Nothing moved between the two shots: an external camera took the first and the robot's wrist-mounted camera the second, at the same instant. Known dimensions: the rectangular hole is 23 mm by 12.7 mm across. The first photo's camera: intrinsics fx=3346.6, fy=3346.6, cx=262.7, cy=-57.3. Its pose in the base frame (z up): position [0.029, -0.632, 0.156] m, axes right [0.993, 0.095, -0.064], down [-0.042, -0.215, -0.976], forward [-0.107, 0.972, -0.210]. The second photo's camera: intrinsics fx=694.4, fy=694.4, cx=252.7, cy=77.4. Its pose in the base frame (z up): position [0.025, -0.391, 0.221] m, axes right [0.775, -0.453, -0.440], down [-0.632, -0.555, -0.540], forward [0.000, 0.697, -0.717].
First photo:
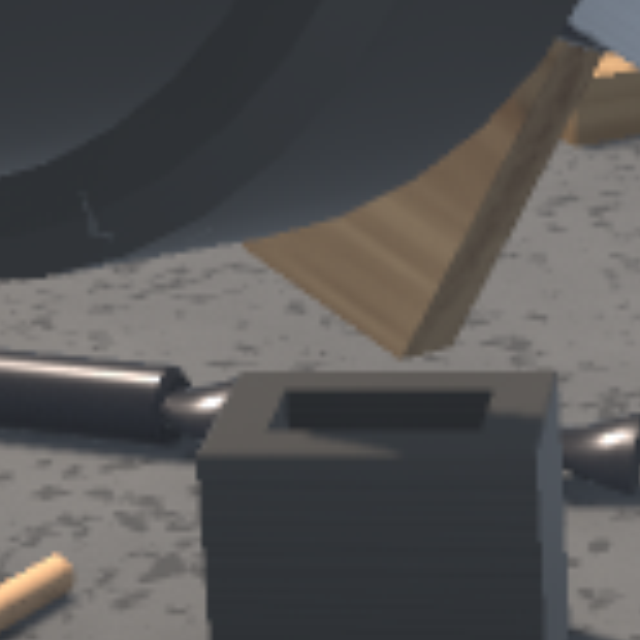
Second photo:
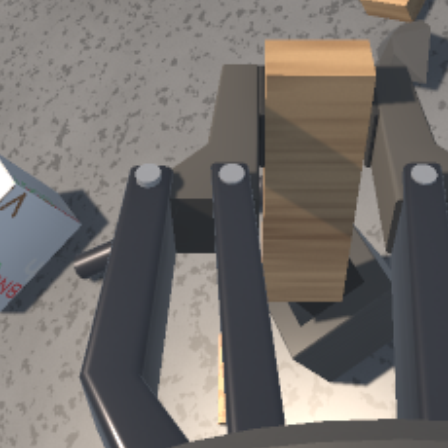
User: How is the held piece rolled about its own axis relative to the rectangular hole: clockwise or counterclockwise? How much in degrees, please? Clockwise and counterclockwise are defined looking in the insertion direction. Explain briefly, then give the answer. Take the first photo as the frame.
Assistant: Across its tip, its midline runs from (268, 241) to (426, 353)
Matched to the rectangular hole, that would run from (254, 250) to (439, 344)
So it's rolled about 23° clockwise
=> 23° clockwise
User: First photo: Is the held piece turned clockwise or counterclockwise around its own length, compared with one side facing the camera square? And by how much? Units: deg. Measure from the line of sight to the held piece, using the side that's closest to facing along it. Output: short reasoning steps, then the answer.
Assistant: Across its tip, its midline runs from (268, 241) to (426, 353)
Square to the camera, that would run from (254, 249) to (438, 344)
So it's rolled about 23° clockwise
=> 23° clockwise
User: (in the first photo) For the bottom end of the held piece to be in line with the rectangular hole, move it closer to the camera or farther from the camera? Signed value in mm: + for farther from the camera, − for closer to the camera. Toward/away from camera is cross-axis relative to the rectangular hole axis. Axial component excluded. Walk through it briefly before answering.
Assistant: The first photo: tip at (346, 297), rectangular hole at (381, 409)
The second photo: tip at (300, 283), rectangular hole at (322, 287)
Let g be the gap along the axis, d the offset away from the first photo's camera, and s the offset to the right in the first photo
s ≈ -3.0 mm
In the first photo it looks 12.0 mm out along the axis: 0.94 g + 0.34 d = 12.0
In the second photo it looks 5.1 mm out along the axis: 0.47 g + 0.87 d - 0.13 s = 5.1
Solving: g = 13.4 mm, d = -1.8 mm
=> 1.8
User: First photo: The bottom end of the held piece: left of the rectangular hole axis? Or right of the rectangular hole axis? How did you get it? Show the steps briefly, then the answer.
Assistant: Tip at (346, 297), rectangular hole at (381, 409)
Gap along the axis ≈ 13.5 mm
Pushed straight in, it lands at (354, 417)
Its miss has a component of 27.5 px left
Scale that way ≈ 9.32 px/mm
Offset = 27.5 / 9.32 = 3.0 mm
=> left
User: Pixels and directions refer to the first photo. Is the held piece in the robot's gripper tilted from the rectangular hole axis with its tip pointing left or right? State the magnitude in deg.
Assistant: 29° left
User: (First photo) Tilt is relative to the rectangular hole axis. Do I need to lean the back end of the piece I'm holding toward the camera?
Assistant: No.
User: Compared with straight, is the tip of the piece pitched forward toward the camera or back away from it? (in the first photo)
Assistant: The tip is pitched back away from the camera.
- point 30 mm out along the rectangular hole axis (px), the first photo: (365, 141)
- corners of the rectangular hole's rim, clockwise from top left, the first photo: (285, 389), (493, 389), (481, 430), (266, 430)
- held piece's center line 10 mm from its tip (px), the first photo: (387, 217)
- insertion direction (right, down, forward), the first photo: [0.06, 0.98, 0.21]
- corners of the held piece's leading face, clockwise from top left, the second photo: (261, 265), (338, 266), (341, 302), (262, 301)
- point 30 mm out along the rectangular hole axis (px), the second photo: (280, 250)
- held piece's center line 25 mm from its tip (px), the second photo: (305, 228)
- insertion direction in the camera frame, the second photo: [0.44, 0.54, 0.72]
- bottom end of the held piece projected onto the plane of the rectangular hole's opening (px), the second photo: (318, 298)
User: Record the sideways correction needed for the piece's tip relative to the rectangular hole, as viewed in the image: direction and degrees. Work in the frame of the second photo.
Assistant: Right, 26°
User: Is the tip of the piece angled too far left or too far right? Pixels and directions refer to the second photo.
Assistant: Too far left
